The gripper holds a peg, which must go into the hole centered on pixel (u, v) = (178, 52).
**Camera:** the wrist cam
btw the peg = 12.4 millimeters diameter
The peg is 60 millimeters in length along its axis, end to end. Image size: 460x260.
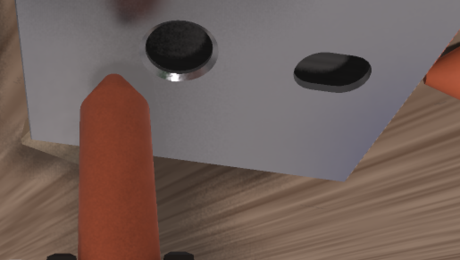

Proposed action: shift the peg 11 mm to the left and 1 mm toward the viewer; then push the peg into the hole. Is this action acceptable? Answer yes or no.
No. That move goes the wrong way. Tilt the peg's tail end 8.3 degrees to the left, pivoting on its tip. Move the peg 11 mm to the right and 1 mm toward the viewer. Then guide it straight in.

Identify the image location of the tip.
(113, 81)

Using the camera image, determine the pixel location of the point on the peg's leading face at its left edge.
(103, 81)

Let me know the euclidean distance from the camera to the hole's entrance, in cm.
10.9 cm

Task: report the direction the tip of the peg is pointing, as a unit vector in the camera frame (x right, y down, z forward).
[-0.03, -0.85, 0.53]

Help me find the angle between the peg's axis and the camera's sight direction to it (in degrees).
45.4

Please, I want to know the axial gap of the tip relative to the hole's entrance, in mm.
9

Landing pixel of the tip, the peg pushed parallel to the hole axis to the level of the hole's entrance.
(119, 48)
